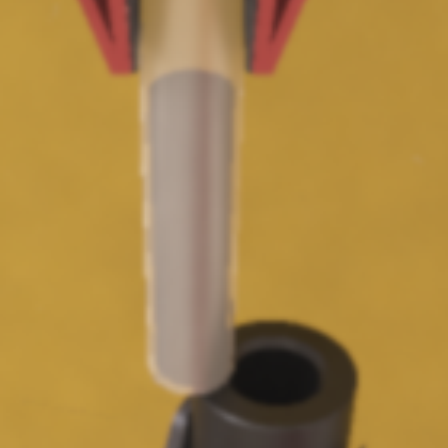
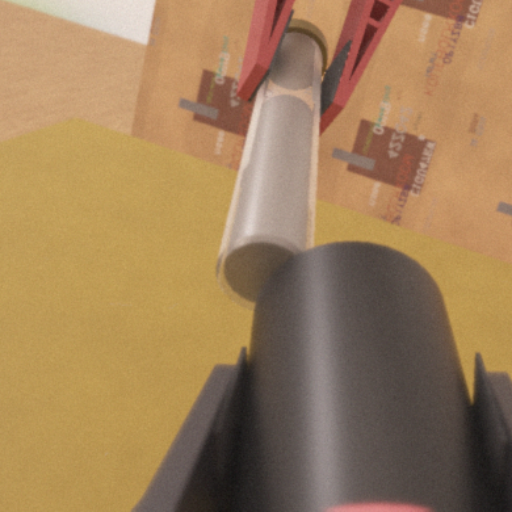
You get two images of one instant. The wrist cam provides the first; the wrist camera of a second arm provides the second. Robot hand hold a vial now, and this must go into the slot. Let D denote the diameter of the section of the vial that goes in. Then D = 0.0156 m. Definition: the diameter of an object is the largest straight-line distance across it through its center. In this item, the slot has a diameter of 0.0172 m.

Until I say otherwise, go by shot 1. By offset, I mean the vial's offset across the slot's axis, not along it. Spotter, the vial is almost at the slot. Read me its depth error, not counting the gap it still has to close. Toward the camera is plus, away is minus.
+1 mm
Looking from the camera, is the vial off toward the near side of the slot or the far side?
Near side
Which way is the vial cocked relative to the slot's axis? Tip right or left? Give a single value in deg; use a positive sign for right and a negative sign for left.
0
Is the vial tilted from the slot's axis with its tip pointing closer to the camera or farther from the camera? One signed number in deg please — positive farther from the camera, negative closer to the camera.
+3
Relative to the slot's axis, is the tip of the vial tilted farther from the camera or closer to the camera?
Farther
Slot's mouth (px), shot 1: [275, 370]
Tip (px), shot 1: [190, 367]
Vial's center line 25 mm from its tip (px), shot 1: [191, 264]
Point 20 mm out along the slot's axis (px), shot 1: [281, 286]
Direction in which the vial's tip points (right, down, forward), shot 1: [0.00, 0.68, 0.73]
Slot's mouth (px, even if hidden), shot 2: [349, 321]
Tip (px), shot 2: [263, 278]
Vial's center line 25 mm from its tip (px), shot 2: [274, 198]
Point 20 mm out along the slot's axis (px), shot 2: [344, 256]
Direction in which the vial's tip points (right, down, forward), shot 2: [-0.03, 0.49, -0.87]
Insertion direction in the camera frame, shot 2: [0.00, 0.45, -0.89]
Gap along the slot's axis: 1 mm
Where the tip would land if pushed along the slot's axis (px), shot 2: [262, 281]
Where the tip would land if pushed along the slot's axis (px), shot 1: [190, 371]
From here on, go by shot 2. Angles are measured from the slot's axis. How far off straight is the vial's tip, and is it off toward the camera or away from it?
3°, away from the camera
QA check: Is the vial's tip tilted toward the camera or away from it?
The tip is tilted 3° away from the camera.
